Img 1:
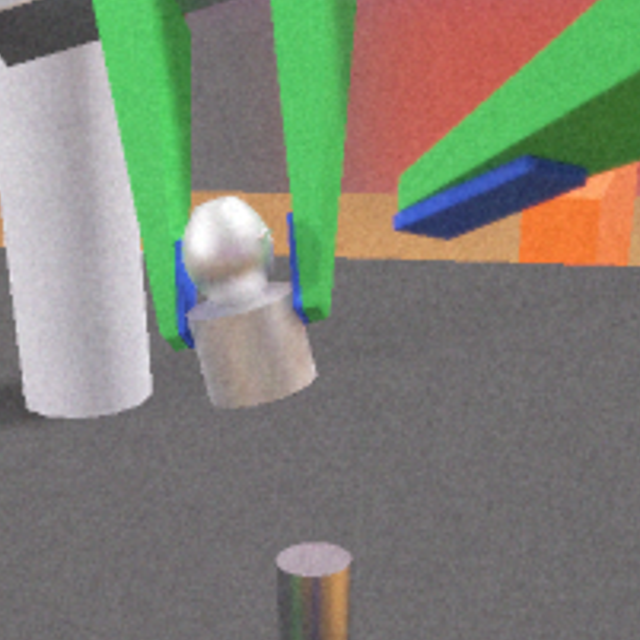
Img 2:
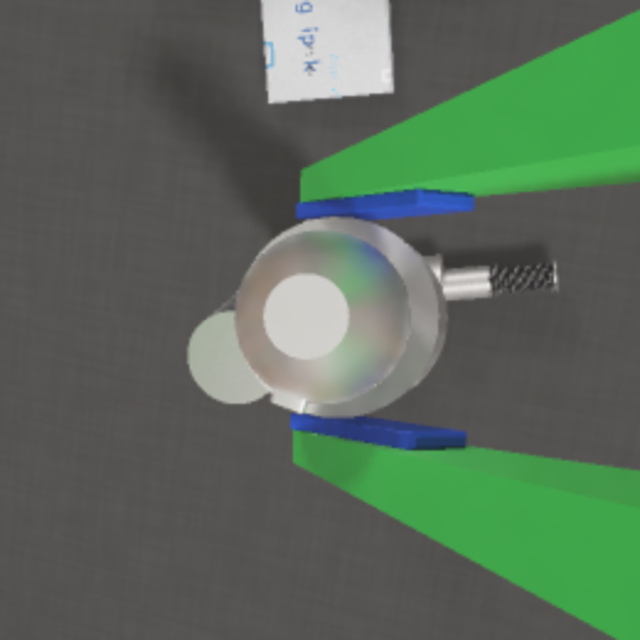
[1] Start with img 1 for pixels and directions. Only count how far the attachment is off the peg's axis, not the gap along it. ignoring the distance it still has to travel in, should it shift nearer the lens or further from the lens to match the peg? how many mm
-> nearer the lens, 25.7 mm
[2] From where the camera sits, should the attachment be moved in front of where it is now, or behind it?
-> in front
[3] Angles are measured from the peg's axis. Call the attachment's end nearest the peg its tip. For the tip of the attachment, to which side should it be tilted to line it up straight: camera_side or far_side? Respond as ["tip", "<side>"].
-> ["tip", "far_side"]
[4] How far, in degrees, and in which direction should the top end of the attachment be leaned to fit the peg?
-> 12° to the right
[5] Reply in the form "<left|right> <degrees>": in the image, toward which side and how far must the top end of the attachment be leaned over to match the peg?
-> right 12
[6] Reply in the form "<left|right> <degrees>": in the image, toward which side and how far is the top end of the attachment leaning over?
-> left 12
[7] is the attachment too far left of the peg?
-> yes
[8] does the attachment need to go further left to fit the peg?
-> no
